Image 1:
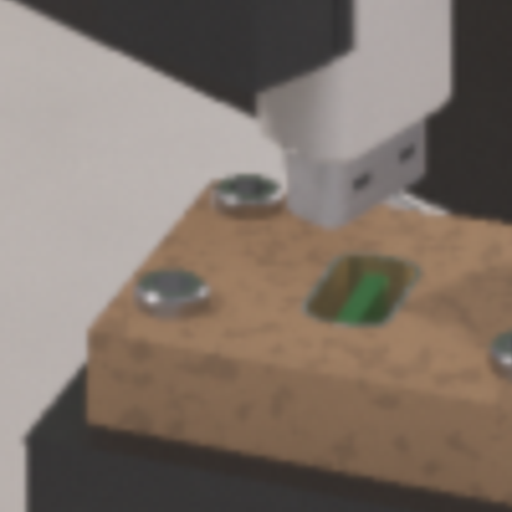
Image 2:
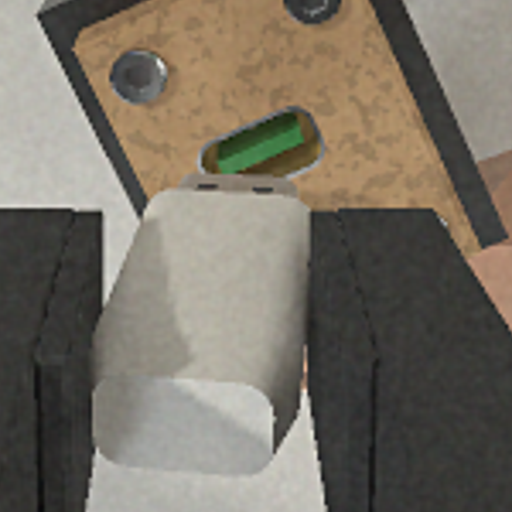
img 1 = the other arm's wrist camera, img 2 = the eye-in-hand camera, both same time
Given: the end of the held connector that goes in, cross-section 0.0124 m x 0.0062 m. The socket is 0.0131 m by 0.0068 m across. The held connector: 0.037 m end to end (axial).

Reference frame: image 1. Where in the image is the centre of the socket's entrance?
[361, 289]
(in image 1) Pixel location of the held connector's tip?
[355, 189]
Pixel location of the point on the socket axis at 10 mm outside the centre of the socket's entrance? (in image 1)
[365, 180]
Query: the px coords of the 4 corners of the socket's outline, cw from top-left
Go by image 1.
[344, 251], [421, 264], [380, 329], [299, 315]
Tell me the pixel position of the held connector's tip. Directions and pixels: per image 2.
[238, 201]
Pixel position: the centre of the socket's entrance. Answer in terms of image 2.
[261, 154]
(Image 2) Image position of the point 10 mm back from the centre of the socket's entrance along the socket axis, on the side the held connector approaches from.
[265, 187]
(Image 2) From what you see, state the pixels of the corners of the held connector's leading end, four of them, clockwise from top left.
[178, 170], [299, 176], [298, 232], [179, 225]
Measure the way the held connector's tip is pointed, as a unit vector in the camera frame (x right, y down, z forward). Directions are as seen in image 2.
[0.14, -0.24, 0.96]
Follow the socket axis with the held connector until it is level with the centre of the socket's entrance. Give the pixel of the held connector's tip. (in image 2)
[235, 166]
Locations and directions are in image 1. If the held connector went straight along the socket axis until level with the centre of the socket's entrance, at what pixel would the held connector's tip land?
[351, 305]
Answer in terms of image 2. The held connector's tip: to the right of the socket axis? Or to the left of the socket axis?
left
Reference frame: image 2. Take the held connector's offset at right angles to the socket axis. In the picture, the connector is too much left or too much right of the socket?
Too much left
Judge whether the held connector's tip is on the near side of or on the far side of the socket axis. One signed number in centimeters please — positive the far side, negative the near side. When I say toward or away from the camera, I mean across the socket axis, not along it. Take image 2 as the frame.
0.10
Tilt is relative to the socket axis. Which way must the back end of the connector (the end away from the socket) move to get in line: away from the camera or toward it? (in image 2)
Toward it
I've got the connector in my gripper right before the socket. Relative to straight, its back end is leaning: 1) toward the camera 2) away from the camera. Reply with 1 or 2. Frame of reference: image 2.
2
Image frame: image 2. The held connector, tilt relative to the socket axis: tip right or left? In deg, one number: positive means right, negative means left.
8.4
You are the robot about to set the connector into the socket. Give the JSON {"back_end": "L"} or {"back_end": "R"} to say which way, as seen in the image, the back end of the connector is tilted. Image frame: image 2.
{"back_end": "L"}
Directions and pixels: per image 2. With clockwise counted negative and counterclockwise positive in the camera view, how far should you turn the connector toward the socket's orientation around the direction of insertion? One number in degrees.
+25.0°
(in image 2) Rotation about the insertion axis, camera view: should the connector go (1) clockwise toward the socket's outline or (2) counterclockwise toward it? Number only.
2
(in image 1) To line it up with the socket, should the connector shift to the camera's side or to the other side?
the other side
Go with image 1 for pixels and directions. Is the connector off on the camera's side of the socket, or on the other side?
the camera's side
